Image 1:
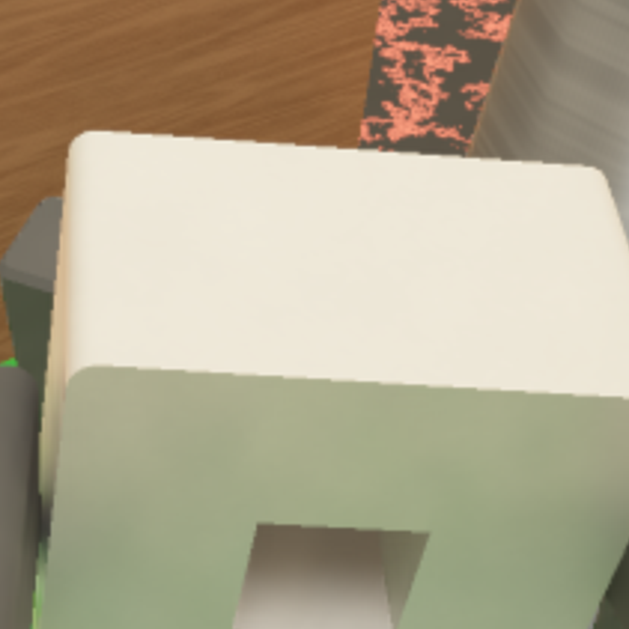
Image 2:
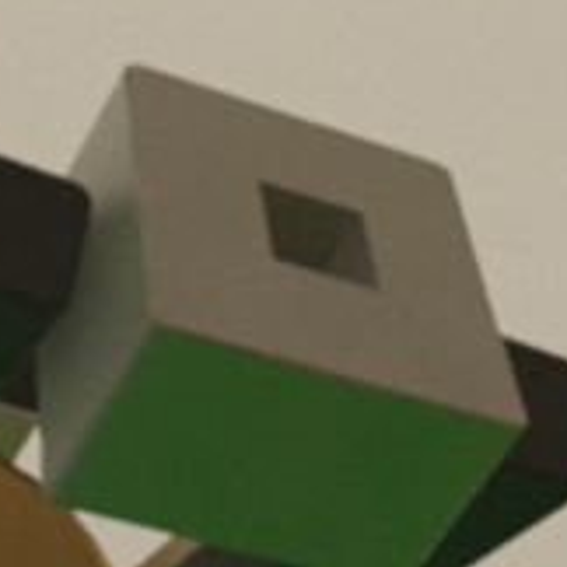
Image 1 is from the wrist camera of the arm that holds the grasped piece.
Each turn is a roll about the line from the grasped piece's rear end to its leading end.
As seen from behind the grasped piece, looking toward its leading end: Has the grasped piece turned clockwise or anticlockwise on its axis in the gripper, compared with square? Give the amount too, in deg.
clockwise, 5.8 degrees
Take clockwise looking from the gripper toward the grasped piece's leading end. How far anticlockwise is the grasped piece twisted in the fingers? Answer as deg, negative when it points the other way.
-5.8
